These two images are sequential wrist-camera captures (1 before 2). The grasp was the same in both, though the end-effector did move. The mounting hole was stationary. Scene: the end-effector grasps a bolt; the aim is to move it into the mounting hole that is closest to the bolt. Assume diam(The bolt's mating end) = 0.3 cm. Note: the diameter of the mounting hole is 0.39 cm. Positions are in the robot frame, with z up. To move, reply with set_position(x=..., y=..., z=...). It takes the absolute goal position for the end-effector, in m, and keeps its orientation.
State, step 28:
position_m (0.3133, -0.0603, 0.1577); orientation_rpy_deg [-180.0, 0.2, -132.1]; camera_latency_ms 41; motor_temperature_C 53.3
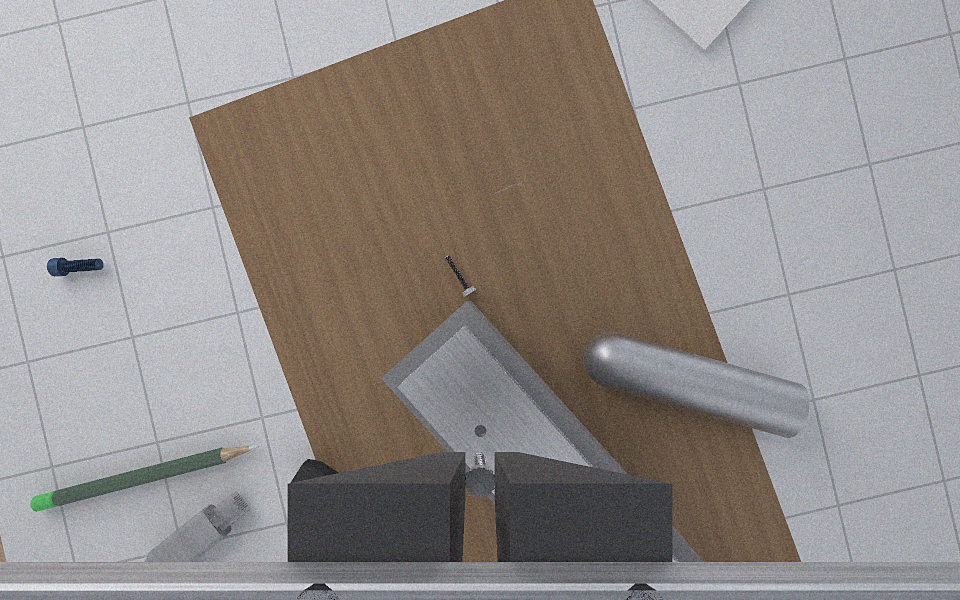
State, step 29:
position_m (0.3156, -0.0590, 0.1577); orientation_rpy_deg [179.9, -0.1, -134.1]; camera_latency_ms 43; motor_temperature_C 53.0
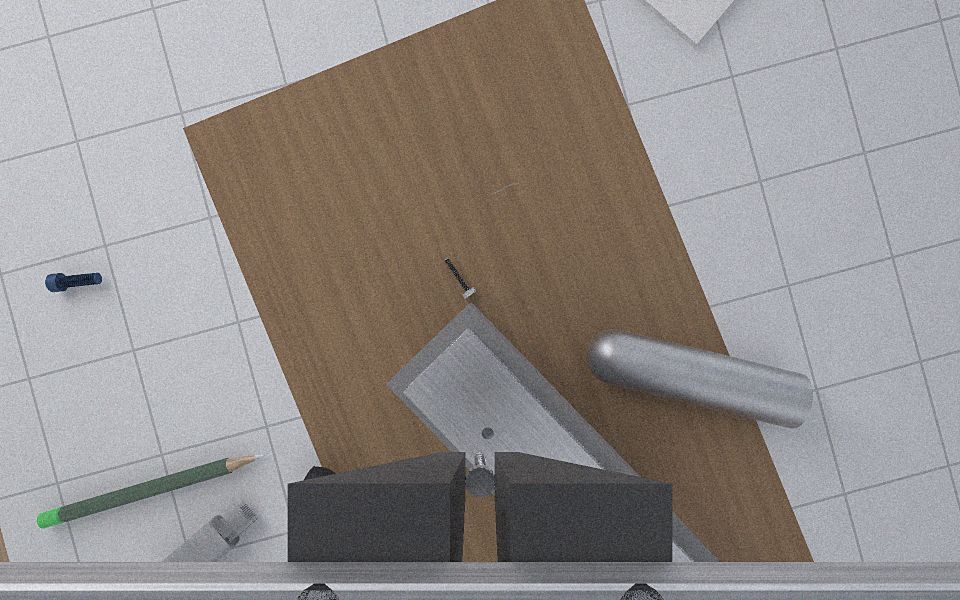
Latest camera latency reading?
43 ms
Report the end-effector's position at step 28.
(0.3133, -0.0603, 0.1577)
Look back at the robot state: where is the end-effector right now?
(0.3156, -0.0590, 0.1577)
